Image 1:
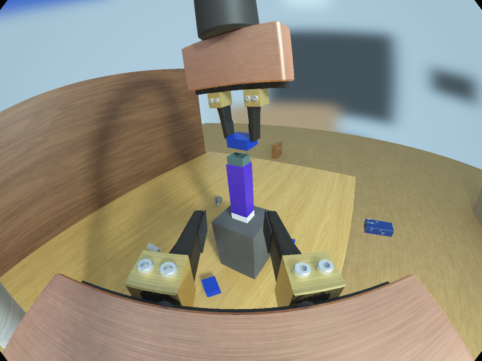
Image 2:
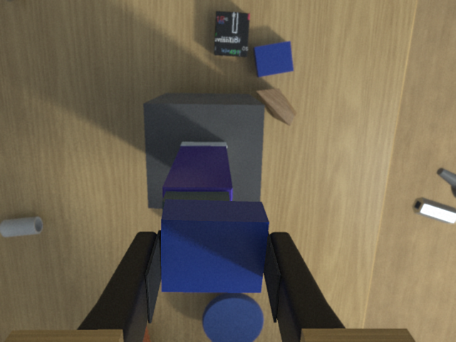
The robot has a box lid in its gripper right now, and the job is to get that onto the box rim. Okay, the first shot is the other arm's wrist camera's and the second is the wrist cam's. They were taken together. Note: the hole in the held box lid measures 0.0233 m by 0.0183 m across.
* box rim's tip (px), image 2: (196, 225)

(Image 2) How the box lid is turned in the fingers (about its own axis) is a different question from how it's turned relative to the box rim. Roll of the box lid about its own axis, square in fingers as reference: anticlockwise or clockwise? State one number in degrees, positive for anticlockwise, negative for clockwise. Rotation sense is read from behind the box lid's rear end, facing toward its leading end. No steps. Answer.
-2
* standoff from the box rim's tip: 11.5 mm

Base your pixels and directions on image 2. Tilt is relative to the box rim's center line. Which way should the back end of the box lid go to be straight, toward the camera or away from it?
Toward the camera, by 5°.

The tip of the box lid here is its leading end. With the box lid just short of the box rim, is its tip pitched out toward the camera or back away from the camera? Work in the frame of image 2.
Out toward the camera
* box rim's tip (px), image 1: (238, 155)
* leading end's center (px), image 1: (242, 145)

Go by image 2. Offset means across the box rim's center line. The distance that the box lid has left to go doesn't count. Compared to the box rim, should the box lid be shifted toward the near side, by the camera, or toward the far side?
Toward the far side, 2.9 mm.

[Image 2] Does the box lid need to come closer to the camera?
No.
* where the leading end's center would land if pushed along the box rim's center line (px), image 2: (212, 218)
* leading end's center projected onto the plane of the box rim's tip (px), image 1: (243, 155)

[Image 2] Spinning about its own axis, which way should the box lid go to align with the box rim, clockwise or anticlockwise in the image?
It should go anticlockwise.

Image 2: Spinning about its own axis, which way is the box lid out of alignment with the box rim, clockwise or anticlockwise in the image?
It's out clockwise.
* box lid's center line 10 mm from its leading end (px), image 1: (241, 137)
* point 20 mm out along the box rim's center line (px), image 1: (236, 138)
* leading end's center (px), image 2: (212, 234)

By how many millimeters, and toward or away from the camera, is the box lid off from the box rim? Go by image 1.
0.8 mm toward the camera.

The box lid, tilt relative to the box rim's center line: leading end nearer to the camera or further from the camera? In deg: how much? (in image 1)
further, 5°
